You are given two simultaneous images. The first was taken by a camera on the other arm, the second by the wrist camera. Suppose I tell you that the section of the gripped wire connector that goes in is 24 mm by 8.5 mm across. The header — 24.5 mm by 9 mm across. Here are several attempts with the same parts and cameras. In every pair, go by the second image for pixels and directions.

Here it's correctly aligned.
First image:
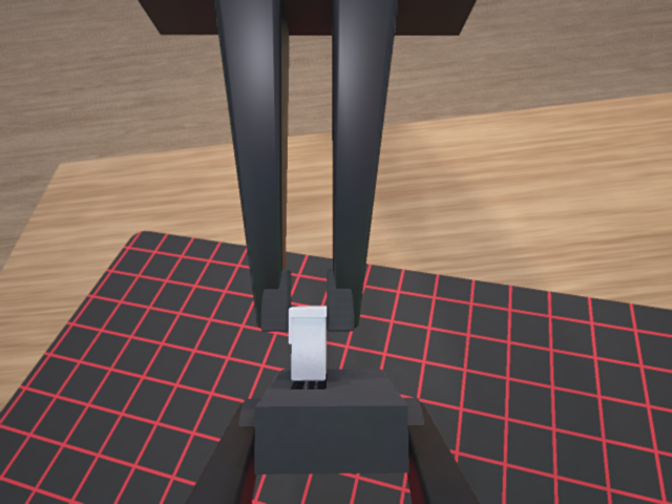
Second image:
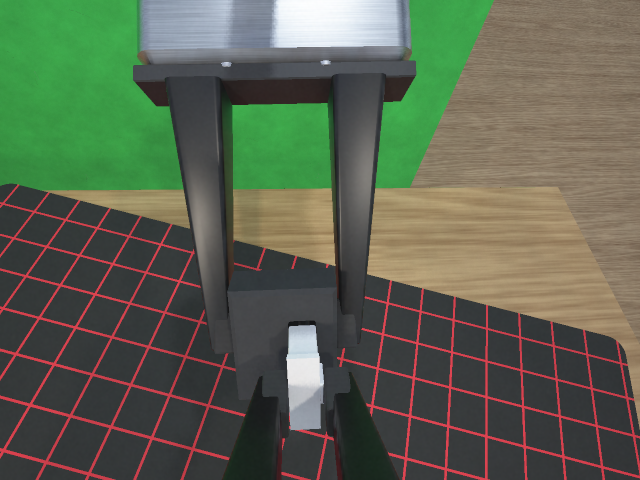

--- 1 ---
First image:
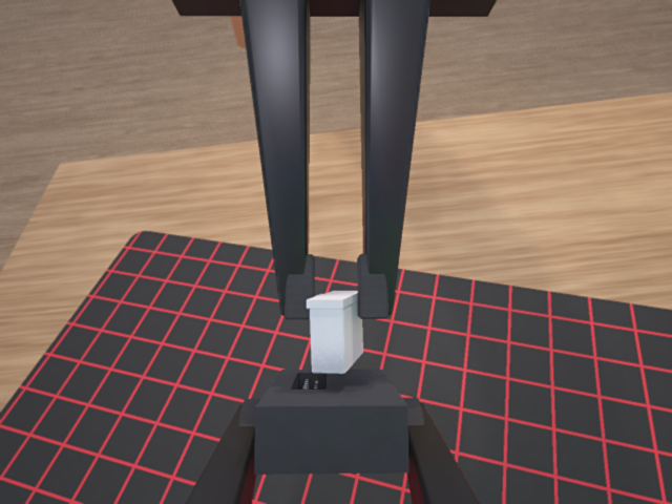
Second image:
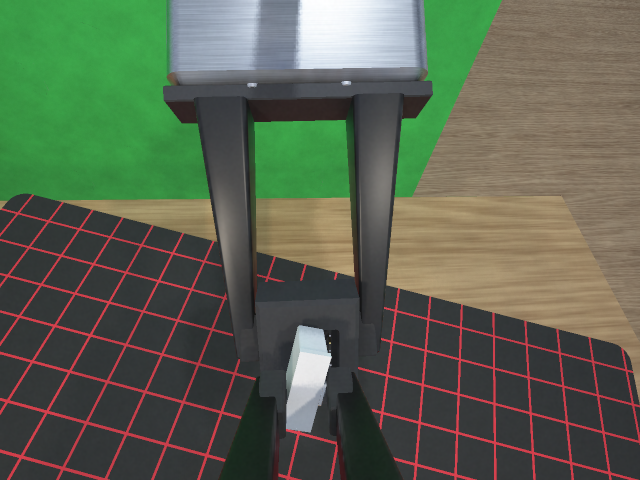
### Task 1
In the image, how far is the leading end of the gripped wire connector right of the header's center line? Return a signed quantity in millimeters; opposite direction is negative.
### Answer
-7.8

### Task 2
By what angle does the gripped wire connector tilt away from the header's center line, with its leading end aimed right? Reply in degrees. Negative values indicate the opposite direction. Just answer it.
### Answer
-2

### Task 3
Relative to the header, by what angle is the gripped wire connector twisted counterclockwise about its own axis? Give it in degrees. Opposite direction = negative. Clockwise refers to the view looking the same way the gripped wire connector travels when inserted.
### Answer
-15

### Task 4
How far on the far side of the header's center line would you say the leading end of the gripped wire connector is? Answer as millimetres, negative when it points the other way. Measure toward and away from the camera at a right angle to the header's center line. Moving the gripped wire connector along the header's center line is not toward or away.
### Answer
-5.3

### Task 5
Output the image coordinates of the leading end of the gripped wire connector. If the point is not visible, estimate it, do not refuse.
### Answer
(302, 359)

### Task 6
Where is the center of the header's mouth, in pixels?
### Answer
(326, 360)

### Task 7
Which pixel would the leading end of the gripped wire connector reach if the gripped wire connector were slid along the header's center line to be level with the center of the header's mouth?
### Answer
(302, 349)

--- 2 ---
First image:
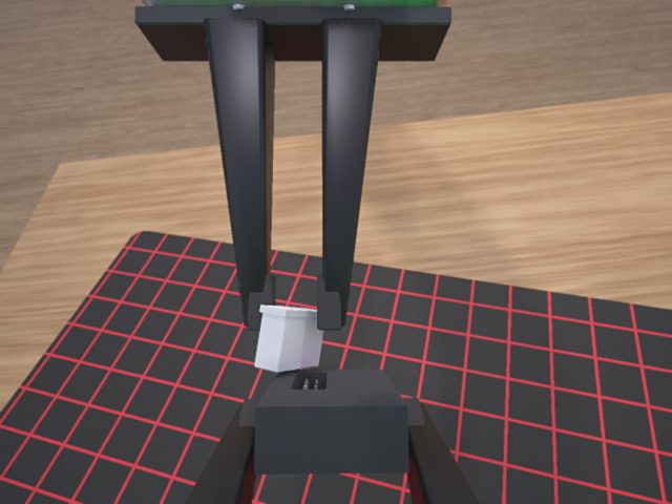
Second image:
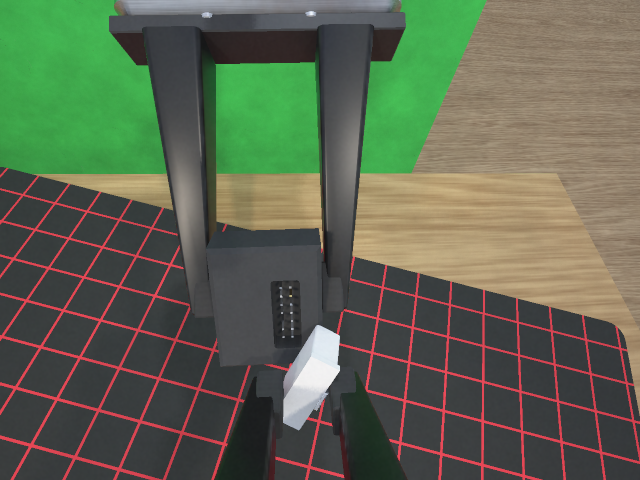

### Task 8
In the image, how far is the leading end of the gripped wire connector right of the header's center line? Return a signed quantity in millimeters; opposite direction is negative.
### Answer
7.8

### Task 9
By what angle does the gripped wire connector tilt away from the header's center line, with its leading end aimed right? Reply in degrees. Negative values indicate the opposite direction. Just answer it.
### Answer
9

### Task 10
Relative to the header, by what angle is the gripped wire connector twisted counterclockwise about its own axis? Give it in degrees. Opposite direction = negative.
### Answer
-28

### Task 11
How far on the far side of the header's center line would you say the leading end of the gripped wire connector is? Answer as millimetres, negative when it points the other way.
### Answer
14.9

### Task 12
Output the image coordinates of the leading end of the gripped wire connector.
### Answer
(311, 356)

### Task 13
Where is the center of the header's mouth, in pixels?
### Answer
(286, 315)

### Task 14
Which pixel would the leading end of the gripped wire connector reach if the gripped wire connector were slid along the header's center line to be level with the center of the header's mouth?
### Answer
(311, 354)

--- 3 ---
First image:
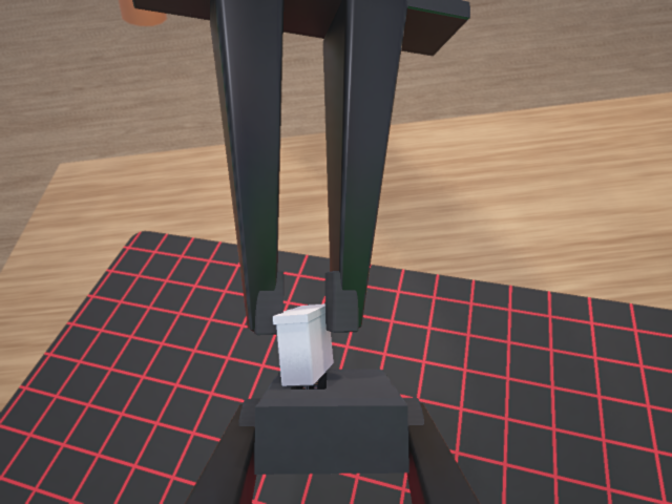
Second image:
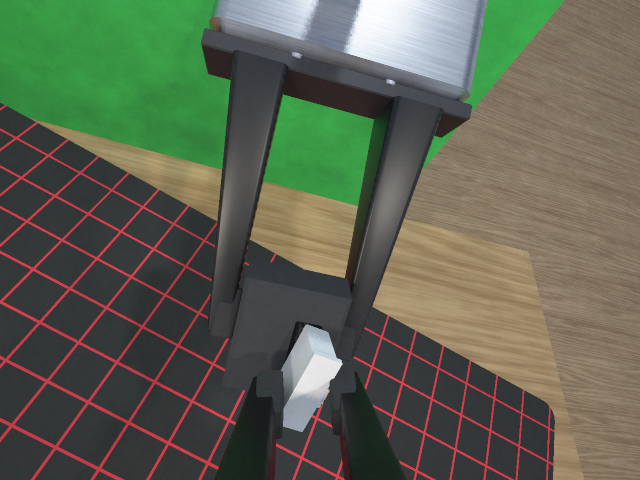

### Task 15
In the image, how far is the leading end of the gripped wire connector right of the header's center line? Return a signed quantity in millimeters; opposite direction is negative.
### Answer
0.2

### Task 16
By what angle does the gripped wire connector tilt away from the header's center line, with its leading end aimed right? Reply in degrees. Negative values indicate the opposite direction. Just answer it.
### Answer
-6

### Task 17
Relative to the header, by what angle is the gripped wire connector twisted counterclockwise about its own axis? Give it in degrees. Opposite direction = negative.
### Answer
-13

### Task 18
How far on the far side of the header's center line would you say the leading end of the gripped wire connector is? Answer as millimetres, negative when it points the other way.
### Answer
0.0

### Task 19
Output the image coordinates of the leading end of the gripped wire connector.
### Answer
(301, 357)

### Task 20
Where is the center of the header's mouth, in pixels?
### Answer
(300, 354)

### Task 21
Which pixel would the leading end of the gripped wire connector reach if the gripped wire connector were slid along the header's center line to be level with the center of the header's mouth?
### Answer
(301, 354)
